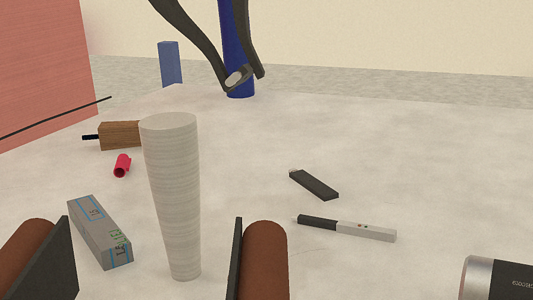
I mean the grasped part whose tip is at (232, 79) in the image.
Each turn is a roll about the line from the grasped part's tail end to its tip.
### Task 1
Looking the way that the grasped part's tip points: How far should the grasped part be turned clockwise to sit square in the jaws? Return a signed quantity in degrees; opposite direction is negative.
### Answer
-18

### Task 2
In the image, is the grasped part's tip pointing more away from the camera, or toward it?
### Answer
toward
